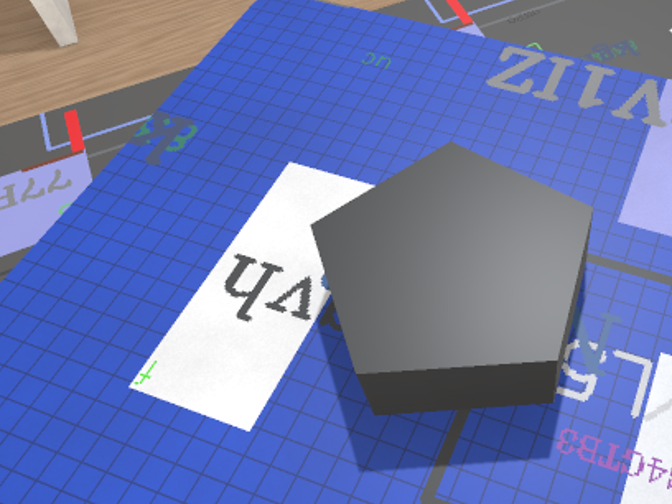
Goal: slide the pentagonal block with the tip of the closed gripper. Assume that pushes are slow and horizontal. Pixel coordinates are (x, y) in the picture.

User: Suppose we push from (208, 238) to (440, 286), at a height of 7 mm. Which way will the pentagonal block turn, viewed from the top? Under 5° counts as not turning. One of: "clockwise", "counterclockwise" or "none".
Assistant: none
